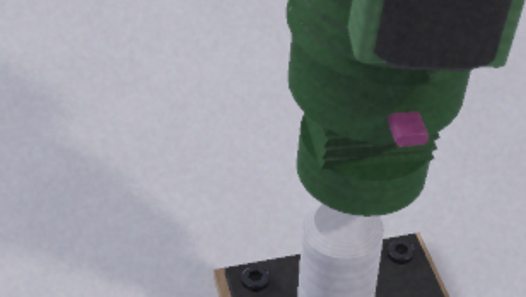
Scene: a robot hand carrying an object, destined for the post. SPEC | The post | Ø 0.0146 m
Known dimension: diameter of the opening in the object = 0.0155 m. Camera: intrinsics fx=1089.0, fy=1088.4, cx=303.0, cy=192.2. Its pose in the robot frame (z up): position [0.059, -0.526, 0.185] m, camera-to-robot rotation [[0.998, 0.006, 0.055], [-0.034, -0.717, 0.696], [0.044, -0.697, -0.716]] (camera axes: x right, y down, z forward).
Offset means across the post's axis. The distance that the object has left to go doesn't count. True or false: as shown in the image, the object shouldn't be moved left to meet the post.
False
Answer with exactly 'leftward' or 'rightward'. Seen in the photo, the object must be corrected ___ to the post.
leftward
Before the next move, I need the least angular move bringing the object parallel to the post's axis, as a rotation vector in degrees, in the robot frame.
[-1, -2, 0]
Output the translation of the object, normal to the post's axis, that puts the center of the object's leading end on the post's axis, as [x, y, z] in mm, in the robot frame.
[-2.2, -1.2, 0.0]
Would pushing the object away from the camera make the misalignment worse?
Yes
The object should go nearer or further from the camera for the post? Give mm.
Nearer, 1 mm.
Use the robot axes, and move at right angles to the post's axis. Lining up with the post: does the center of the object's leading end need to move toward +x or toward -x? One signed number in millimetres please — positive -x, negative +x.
2
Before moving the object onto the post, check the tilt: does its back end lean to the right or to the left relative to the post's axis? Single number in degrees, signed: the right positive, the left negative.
2
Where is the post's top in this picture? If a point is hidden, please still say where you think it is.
(343, 220)
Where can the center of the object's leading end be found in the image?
(361, 169)
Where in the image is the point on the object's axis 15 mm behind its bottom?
(372, 103)
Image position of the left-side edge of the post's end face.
(314, 216)
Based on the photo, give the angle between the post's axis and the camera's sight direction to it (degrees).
43
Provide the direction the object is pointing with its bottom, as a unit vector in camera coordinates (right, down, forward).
[-0.08, 0.69, 0.72]
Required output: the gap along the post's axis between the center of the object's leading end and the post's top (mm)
11
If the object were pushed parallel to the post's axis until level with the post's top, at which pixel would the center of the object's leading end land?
(355, 215)
